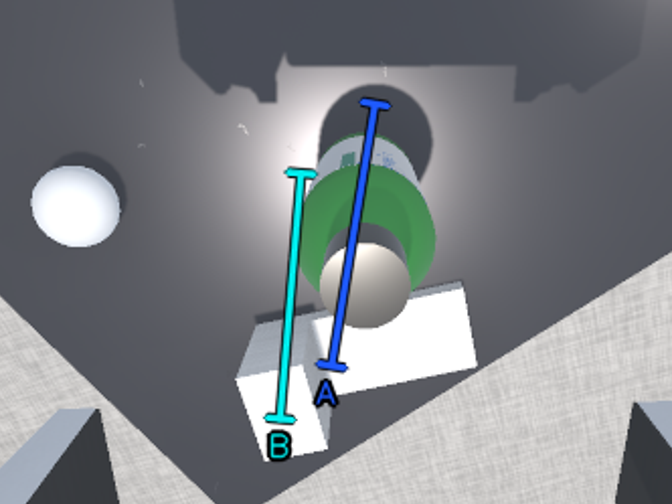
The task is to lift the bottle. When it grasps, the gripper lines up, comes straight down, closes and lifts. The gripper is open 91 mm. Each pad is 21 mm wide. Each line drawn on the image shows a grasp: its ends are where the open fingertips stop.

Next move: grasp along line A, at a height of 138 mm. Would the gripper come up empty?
No.
